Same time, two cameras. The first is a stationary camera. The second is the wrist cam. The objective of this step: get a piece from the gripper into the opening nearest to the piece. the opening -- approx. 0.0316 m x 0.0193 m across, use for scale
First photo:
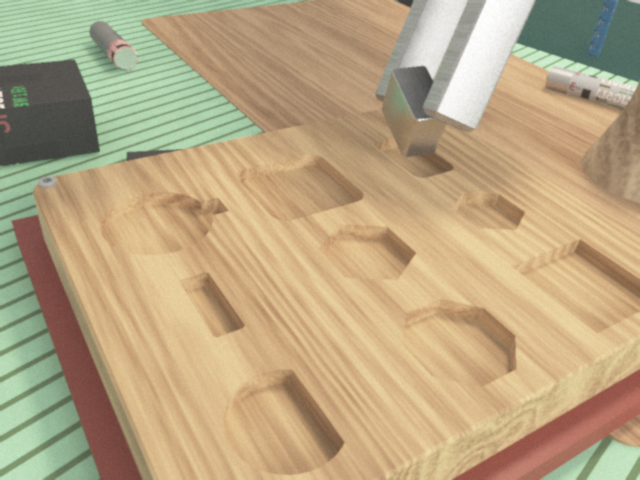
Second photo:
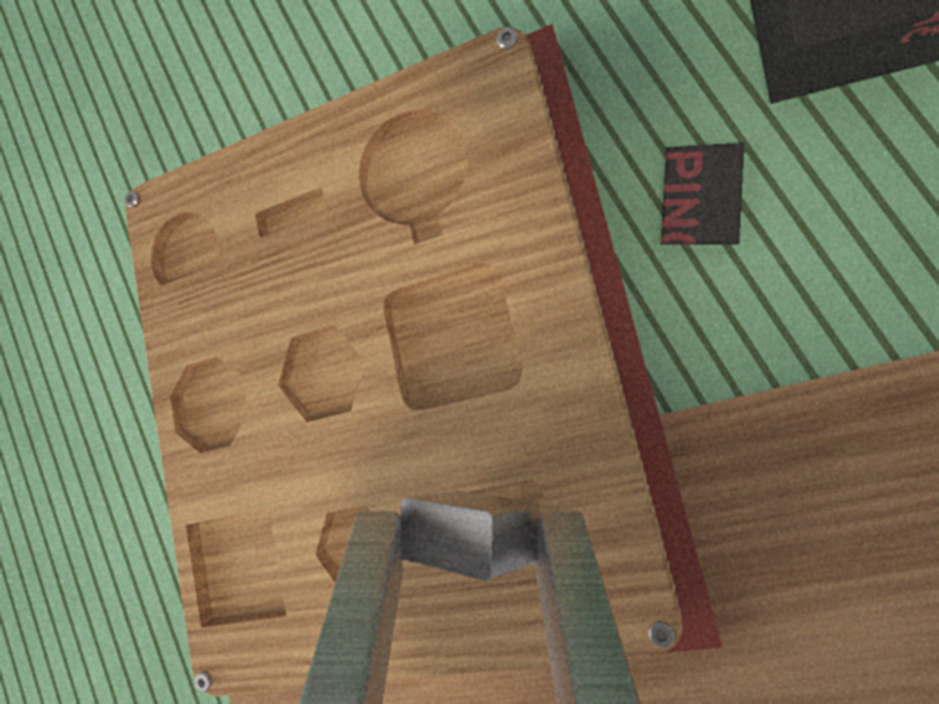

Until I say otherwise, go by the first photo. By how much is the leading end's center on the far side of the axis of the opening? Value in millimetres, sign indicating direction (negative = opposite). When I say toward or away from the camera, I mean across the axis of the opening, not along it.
+1.4
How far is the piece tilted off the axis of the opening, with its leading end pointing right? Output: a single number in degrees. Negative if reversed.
-6
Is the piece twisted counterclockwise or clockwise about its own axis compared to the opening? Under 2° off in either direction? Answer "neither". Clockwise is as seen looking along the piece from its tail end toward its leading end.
clockwise
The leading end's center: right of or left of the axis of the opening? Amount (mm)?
left, 3.9 mm
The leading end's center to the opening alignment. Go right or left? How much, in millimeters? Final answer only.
right, 3.9 mm
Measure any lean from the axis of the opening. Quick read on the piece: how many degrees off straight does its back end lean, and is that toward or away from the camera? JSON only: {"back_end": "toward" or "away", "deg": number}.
{"back_end": "toward", "deg": 20}
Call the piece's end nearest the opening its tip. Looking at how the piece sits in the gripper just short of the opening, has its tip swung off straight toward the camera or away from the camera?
Its tip has swung 20° away from the camera.
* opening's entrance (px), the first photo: (413, 155)
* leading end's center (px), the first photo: (407, 130)
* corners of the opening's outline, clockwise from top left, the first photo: (370, 142), (407, 134), (458, 168), (419, 179)
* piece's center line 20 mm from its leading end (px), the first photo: (420, 92)
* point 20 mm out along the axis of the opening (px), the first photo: (422, 108)
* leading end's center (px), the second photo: (494, 524)
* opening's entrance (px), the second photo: (491, 524)
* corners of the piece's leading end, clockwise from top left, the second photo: (454, 489), (540, 502), (539, 564), (451, 544)
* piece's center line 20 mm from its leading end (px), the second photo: (442, 536)
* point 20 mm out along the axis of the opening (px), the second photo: (470, 545)
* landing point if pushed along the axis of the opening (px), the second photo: (503, 515)
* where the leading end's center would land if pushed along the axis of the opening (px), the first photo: (404, 152)
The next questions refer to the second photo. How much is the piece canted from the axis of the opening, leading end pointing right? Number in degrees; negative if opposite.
+20
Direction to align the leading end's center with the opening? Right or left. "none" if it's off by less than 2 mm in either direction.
left
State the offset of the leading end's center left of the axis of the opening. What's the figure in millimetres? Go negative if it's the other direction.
-3.1
